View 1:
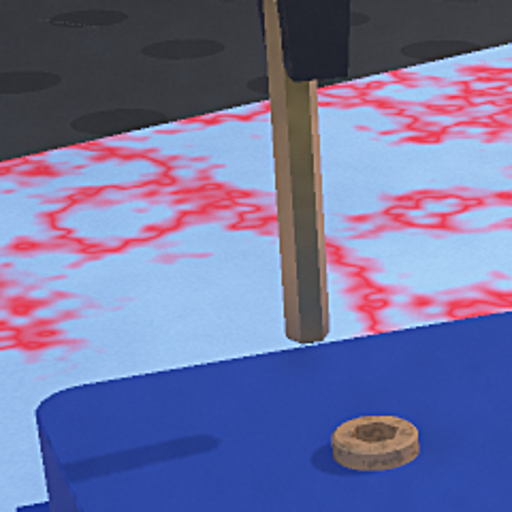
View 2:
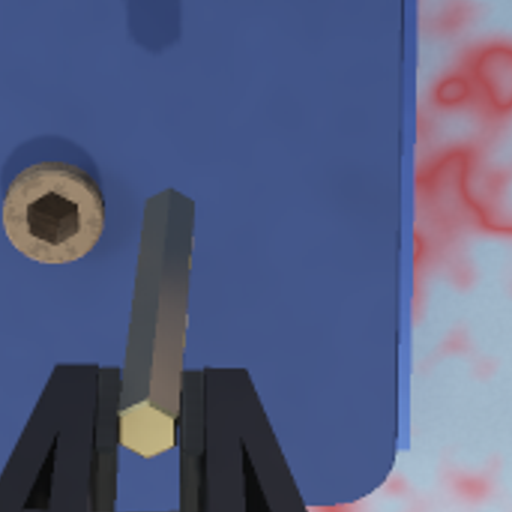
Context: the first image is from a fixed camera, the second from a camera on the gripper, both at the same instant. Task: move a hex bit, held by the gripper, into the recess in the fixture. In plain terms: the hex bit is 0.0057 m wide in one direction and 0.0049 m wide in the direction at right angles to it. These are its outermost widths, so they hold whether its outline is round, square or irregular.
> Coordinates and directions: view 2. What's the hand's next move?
Tilt the hex bit's rear end 2 degrees to the right, pivoting on its tip. Roll it 4 degrees anticlockwise, as seen from its rear end. Shift the hex bit 11.8 mm to the left and 5.6 mm away from the viewer. Then push it straight in.
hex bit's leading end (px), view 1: (308, 336)
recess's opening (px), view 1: (374, 432)
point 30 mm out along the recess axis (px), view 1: (359, 200)
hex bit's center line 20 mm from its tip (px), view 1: (298, 185)
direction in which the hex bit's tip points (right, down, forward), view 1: [-0.03, 0.88, 0.47]
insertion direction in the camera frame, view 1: [-0.01, 0.90, 0.44]
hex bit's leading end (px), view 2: (170, 212)
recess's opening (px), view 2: (53, 218)
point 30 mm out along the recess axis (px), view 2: (34, 350)
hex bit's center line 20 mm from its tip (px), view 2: (160, 302)
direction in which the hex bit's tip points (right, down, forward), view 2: [0.05, -0.52, 0.86]
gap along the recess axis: 8.8 mm
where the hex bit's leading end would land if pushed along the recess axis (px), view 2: (170, 178)
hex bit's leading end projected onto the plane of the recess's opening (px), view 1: (313, 400)
